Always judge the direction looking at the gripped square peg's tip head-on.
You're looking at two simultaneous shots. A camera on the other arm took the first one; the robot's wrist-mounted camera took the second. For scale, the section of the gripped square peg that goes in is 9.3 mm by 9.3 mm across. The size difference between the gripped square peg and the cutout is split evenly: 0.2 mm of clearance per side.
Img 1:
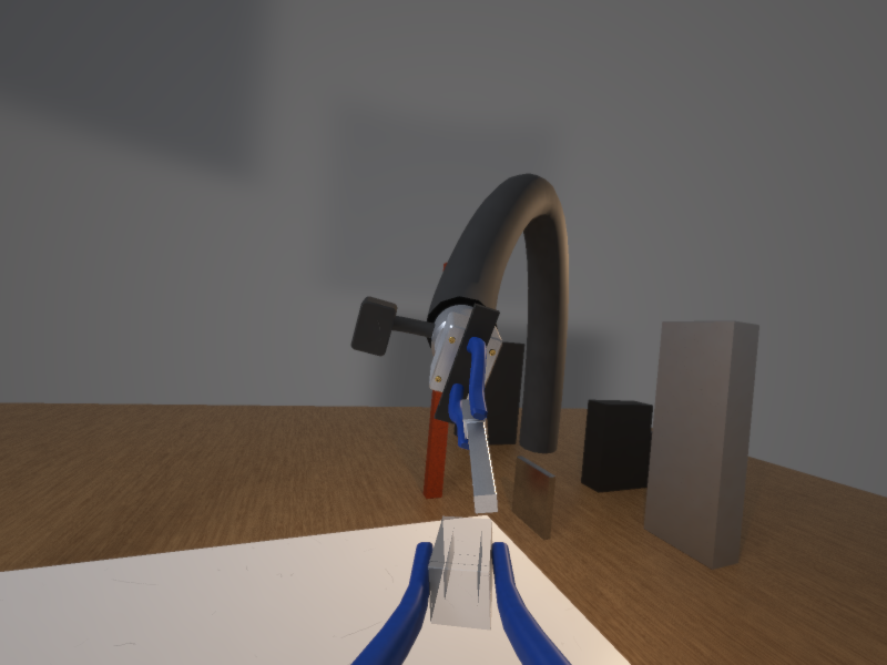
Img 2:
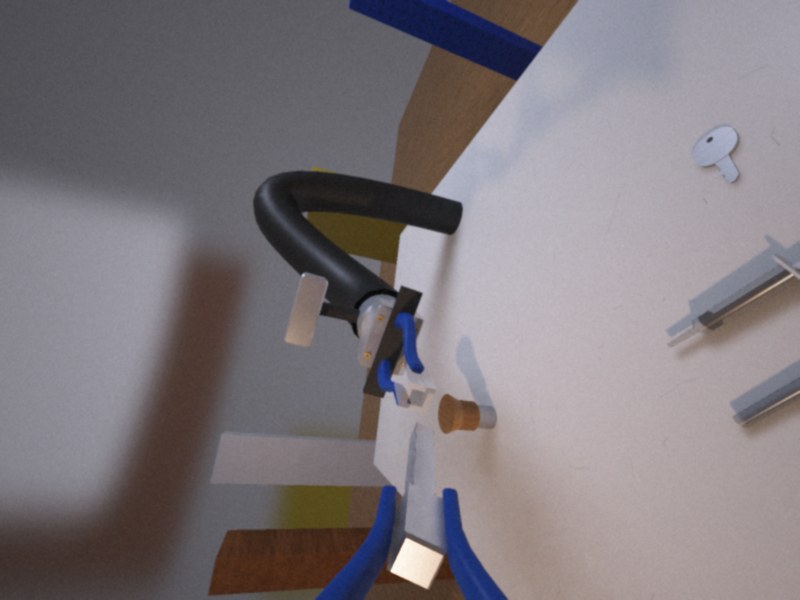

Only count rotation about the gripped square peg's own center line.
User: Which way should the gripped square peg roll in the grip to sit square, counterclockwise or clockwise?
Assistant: clockwise
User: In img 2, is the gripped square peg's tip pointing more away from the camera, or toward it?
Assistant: away
